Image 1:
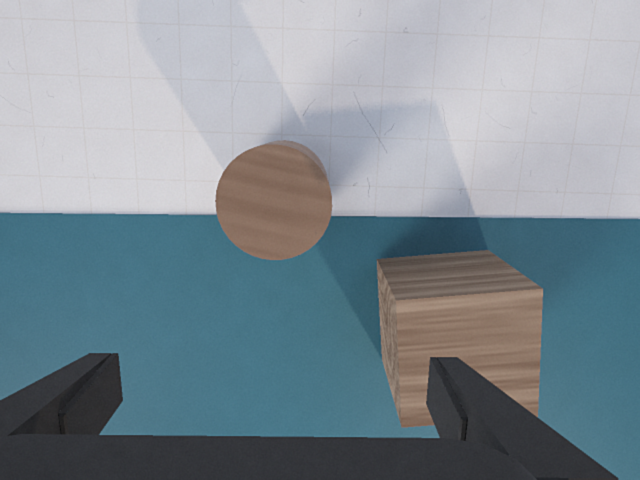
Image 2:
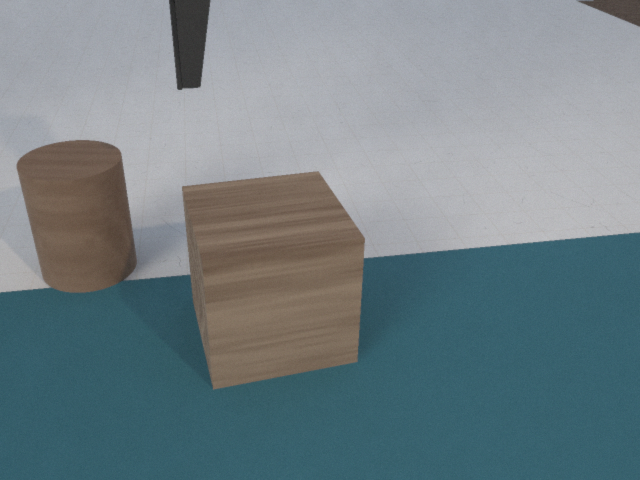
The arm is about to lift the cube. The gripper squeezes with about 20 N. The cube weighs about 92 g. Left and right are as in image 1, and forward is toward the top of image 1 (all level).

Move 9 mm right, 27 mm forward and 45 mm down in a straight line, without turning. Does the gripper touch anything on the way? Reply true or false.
false
